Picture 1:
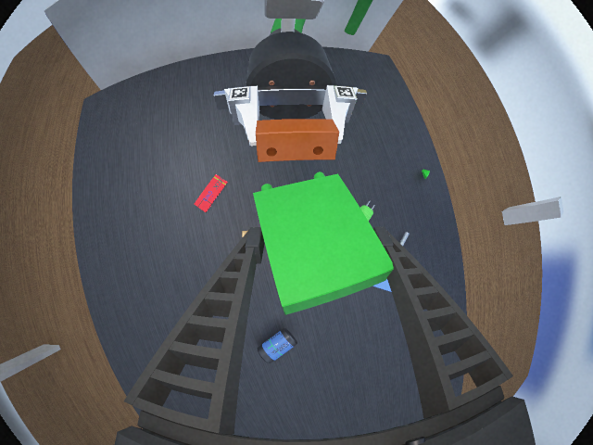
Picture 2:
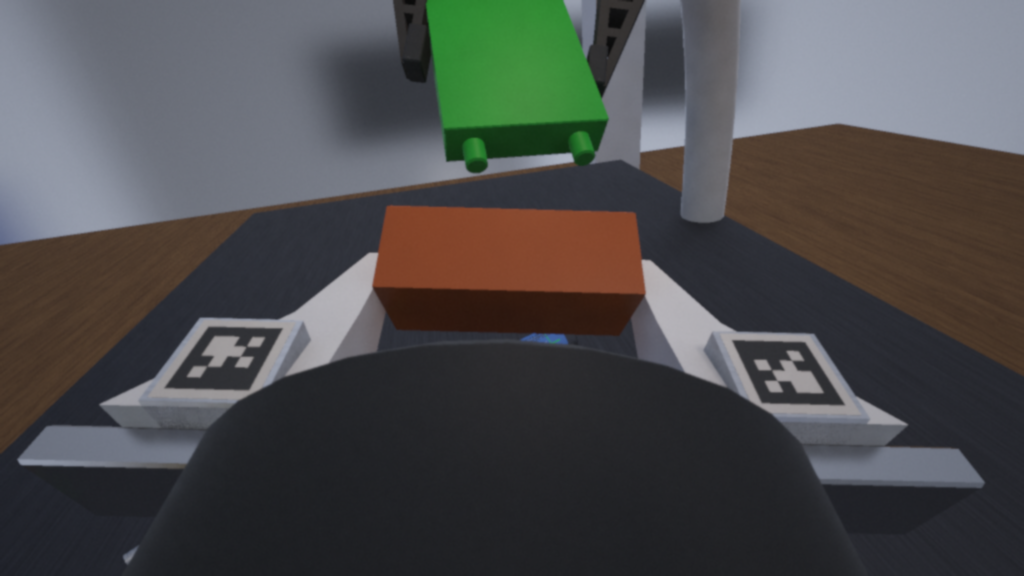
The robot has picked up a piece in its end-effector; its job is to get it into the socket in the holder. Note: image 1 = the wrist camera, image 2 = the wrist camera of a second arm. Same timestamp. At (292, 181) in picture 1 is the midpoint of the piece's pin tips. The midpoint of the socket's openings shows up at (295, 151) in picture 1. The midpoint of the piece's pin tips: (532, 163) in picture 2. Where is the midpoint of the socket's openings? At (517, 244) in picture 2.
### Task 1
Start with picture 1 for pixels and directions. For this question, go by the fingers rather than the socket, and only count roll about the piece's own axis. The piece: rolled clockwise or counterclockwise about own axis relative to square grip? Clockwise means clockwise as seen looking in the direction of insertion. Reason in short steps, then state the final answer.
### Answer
Across its tip, its midline runs from (261, 188) to (323, 174)
Square in the fingers, that would run from (260, 187) to (323, 175)
So it's rolled about 2° counterclockwise
Final answer: Counterclockwise

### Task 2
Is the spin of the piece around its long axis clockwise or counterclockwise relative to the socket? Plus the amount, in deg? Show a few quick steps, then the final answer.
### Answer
Across its tip, its midline runs from (261, 188) to (323, 174)
Matched to the socket, that would run from (260, 187) to (323, 176)
So it's rolled about 4° counterclockwise
Final answer: Counterclockwise, 4°

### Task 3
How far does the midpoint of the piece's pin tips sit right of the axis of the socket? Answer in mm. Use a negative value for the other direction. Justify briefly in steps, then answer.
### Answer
Tip at (292, 181), socket at (295, 151)
Gap along the axis ≈ 30.5 mm
Pushed straight in, it lands at (289, 154)
Its miss has a component of 6.1 px left
Scale that way ≈ 1.41 px/mm
Offset = 6.1 / 1.41 = 4.3 mm
Final answer: -4.3

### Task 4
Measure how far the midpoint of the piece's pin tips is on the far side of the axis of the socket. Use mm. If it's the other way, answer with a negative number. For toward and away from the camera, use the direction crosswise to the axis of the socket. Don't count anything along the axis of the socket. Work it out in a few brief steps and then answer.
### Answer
Picture 1: tip at (292, 181), socket at (295, 151)
Picture 2: tip at (532, 163), socket at (517, 244)
Let g be the gap along the axis, d the offset away from picture 1's camera, and s the offset to the right in picture 1
s ≈ -4.3 mm
In picture 1 it looks 18.0 mm out along the axis: 0.54 g + 0.84 d + 0.02 s = 18.0
In picture 2 it looks 24.2 mm out along the axis: 0.84 g - 0.54 d + 0.09 s = 24.2
Solving: g = 30.5 mm, d = 1.9 mm
Final answer: 1.9

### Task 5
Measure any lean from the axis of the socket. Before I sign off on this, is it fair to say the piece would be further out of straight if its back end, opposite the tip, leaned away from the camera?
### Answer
Yes

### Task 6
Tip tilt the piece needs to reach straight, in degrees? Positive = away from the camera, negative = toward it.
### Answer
+2°
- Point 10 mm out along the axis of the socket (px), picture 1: (296, 158)
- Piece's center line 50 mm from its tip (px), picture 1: (322, 248)
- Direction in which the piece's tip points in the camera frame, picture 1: [-0.28, -0.75, 0.60]
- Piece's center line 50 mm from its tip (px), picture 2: (504, 56)
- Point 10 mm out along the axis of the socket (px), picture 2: (517, 213)
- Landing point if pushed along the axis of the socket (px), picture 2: (532, 249)
